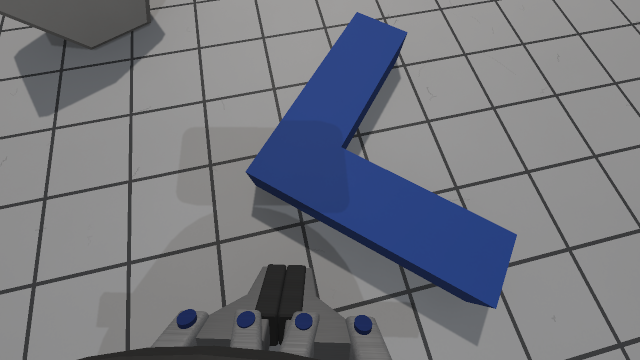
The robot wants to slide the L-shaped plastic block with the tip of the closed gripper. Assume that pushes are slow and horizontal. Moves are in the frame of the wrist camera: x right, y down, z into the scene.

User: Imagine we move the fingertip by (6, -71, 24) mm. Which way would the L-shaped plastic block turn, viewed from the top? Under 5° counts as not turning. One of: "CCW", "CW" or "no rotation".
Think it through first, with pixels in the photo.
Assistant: The push goes from (287, 278) to (307, 98).
In the photo, it goes mostly up.
The center of mass is at (360, 151). Projected to the push's height, it's at (361, 147).
The push's line passes left of the center of mass.
Pushing up, left of the center of mass, turns it clockwise.
Answer: CW
